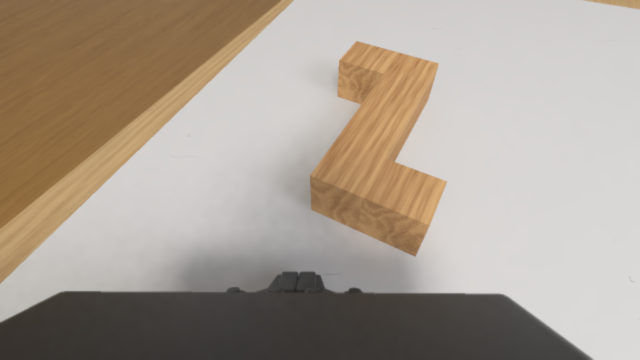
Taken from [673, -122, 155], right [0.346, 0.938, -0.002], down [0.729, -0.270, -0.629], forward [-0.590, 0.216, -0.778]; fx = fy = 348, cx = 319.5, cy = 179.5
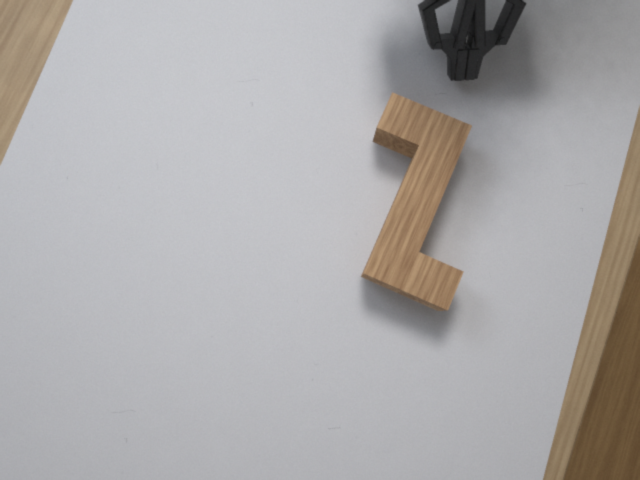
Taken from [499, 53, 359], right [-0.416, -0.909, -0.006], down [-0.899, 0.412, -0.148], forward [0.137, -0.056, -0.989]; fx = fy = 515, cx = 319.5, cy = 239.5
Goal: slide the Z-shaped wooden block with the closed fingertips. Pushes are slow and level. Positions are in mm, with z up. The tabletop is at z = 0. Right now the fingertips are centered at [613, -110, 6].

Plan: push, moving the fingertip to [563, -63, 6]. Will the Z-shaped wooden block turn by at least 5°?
No
